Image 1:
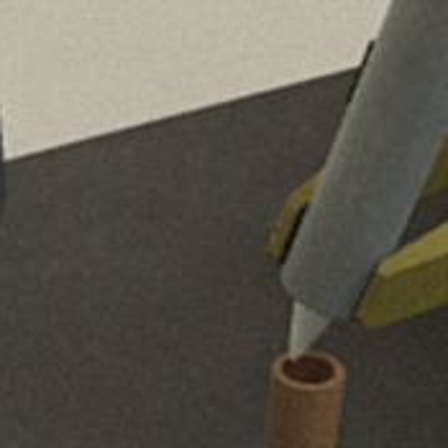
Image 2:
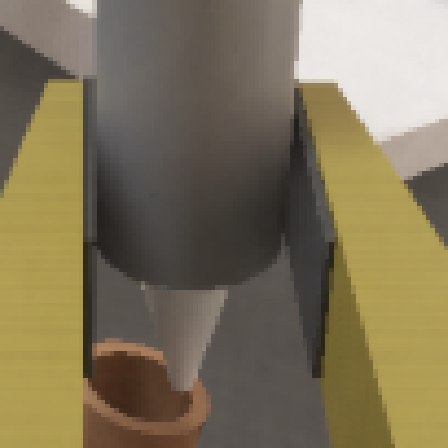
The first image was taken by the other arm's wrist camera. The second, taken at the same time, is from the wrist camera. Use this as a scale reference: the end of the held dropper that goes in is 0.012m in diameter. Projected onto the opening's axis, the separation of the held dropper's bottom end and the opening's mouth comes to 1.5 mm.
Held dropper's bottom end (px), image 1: (293, 356)
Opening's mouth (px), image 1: (308, 369)
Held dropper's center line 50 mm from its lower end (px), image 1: (373, 177)
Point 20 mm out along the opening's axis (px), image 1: (316, 293)
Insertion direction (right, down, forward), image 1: [-0.02, 0.92, 0.39]
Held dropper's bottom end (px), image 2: (181, 385)
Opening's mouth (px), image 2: (139, 386)
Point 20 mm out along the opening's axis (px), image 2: (193, 239)
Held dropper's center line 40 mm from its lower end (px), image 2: (194, 72)
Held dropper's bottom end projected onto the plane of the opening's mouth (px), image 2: (177, 395)
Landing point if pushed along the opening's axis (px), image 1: (293, 362)

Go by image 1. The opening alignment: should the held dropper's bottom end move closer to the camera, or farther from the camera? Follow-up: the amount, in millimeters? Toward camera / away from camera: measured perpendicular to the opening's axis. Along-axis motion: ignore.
Closer, 2.5 mm

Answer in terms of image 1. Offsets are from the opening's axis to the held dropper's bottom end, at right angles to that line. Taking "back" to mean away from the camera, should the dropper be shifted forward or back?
forward

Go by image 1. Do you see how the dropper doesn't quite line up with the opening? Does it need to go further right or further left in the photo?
It needs to go further right.

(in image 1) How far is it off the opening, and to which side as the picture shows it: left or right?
3.7 mm to the left

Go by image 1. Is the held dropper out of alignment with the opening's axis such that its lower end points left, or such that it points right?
Left

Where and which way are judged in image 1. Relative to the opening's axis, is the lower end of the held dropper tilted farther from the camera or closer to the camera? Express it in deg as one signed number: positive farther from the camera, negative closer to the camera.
5.9
